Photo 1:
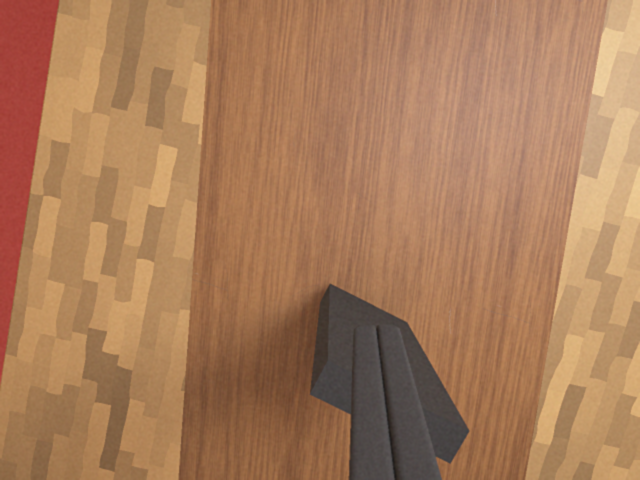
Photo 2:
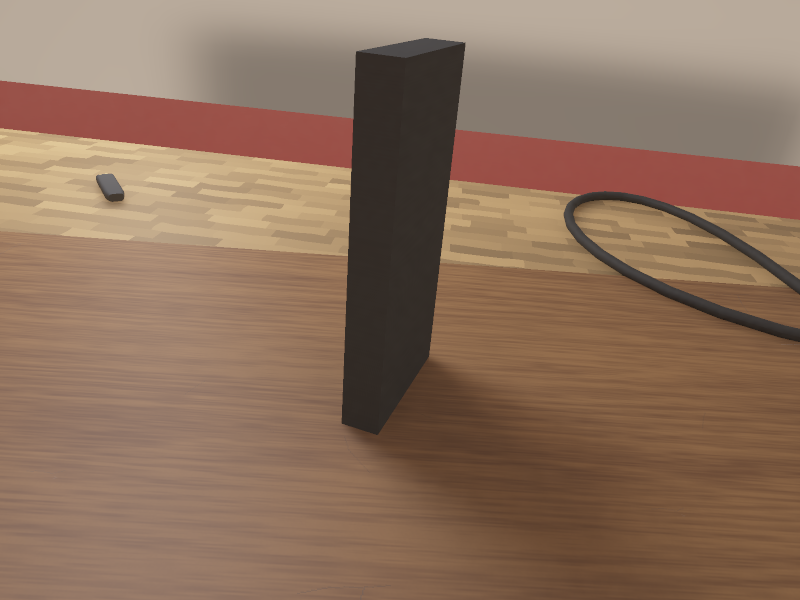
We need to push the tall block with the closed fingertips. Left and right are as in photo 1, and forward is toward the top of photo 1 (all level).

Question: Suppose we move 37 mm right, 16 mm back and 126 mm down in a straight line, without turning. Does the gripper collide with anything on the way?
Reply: Yes
